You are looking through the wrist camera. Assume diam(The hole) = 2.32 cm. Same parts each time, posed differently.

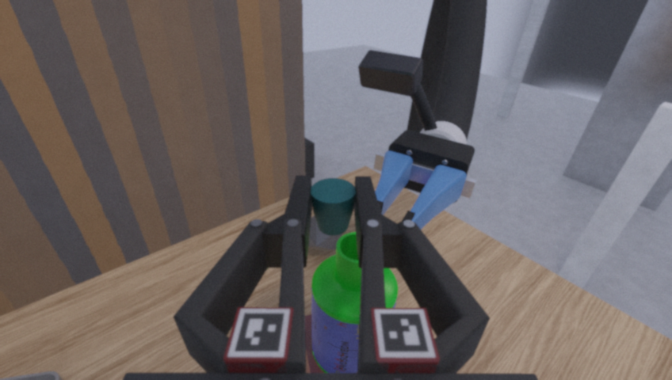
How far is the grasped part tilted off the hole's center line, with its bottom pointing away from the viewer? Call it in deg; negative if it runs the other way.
0
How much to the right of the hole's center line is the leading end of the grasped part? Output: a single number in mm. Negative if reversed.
-16
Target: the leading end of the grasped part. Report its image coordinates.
(333, 225)
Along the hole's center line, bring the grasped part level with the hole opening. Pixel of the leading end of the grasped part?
(332, 251)

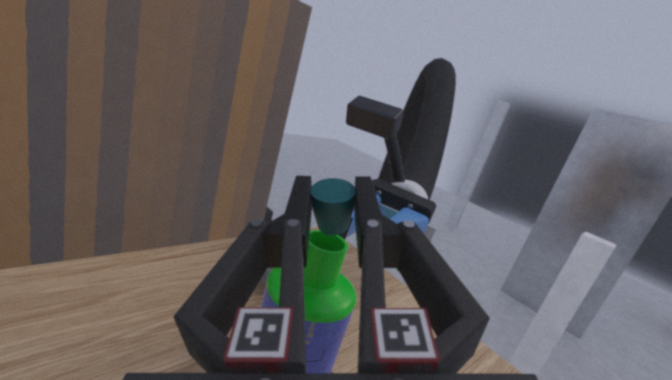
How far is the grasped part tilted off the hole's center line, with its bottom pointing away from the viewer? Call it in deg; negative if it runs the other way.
17
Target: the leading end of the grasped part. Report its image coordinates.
(332, 225)
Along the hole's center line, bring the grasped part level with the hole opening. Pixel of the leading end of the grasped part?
(326, 247)

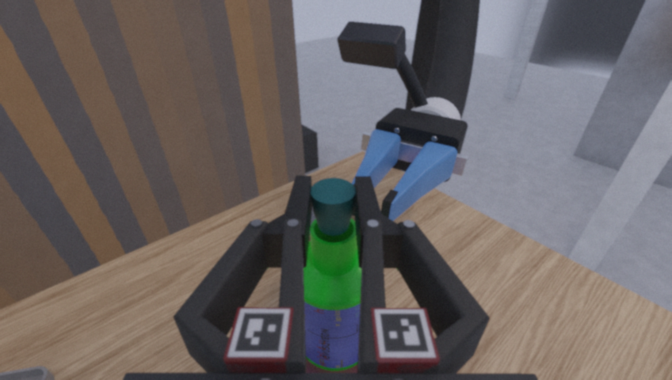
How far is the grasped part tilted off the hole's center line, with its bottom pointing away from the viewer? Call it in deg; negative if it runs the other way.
0
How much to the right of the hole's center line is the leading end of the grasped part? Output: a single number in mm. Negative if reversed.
0
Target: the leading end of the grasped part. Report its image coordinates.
(333, 225)
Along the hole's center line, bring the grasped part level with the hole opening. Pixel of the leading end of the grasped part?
(333, 228)

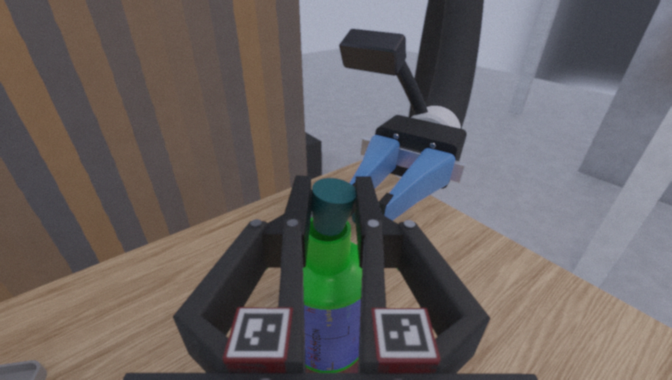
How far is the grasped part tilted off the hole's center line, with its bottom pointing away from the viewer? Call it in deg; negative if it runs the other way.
0
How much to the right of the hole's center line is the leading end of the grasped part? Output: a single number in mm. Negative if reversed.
0
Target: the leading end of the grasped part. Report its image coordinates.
(328, 225)
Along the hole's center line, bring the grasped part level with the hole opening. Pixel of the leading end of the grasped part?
(328, 230)

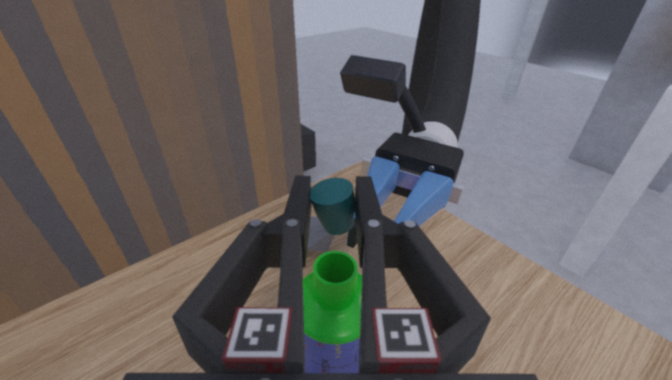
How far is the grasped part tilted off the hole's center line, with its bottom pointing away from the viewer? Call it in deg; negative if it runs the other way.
0
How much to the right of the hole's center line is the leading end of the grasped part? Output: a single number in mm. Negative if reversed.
1
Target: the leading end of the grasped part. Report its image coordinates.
(338, 224)
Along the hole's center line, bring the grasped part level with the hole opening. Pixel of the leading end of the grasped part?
(337, 259)

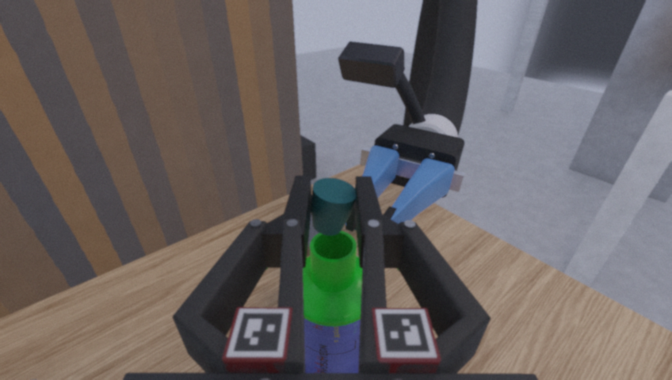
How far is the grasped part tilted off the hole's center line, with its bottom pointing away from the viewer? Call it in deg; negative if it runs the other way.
0
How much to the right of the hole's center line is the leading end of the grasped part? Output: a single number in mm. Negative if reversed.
-3
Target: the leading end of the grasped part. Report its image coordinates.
(327, 225)
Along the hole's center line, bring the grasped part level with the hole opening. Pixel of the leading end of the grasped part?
(327, 242)

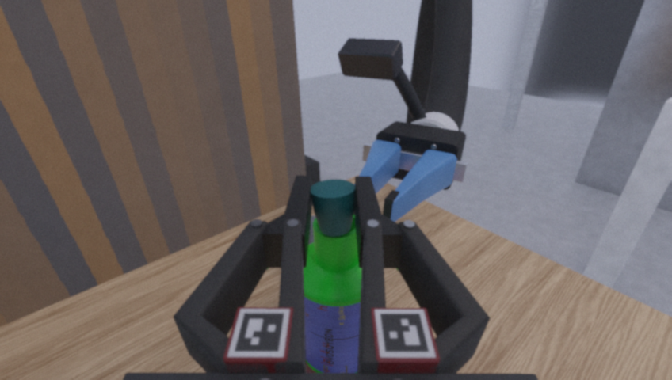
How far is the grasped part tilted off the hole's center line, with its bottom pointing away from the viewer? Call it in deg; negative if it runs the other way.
-5
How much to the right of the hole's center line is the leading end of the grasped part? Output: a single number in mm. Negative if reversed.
-1
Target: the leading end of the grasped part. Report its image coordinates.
(335, 227)
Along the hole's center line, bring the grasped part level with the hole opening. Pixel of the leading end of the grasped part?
(335, 230)

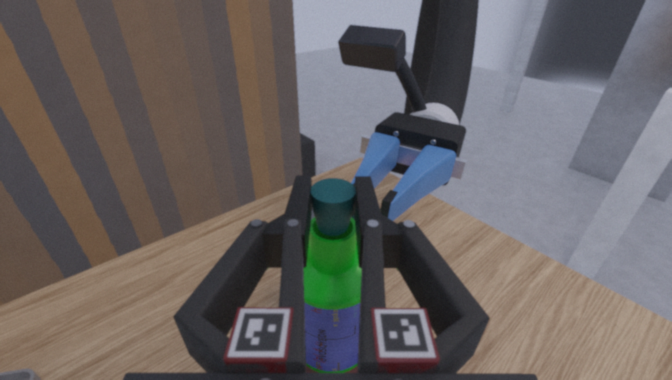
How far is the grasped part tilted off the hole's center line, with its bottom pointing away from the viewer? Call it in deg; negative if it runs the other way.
0
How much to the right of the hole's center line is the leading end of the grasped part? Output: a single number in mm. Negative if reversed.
0
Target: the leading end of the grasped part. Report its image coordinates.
(332, 225)
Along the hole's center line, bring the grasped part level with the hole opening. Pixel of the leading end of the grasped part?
(332, 226)
